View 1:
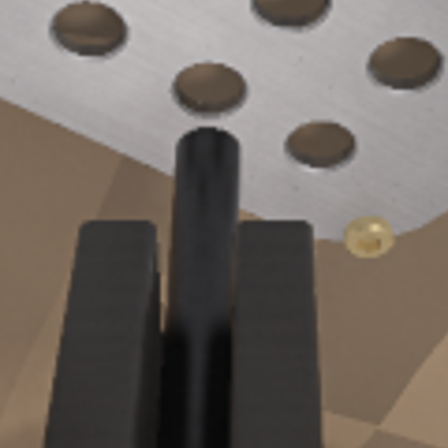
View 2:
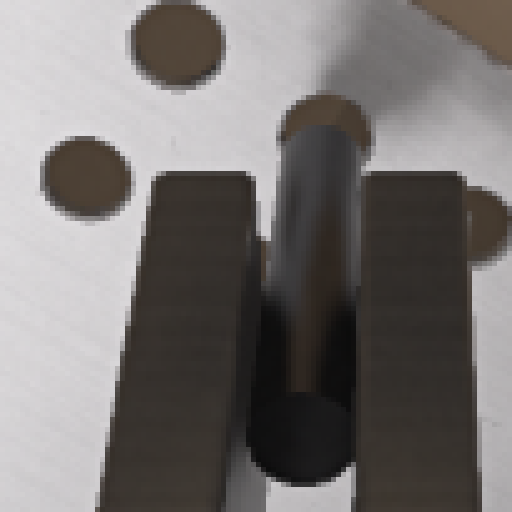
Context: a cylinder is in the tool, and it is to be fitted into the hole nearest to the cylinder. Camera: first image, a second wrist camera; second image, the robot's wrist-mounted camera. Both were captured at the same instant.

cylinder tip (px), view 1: (208, 149)
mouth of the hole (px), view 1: (209, 91)
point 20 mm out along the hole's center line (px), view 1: (204, 233)
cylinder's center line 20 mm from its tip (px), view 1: (201, 306)
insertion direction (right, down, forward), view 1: [0.00, -0.80, 0.59]
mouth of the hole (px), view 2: (326, 138)
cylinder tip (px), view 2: (321, 163)
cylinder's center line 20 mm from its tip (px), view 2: (313, 282)
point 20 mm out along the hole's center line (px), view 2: (316, 251)
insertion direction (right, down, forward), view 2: [0.00, -0.51, 0.86]
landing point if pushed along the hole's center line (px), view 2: (325, 125)
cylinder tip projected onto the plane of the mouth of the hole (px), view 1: (210, 99)
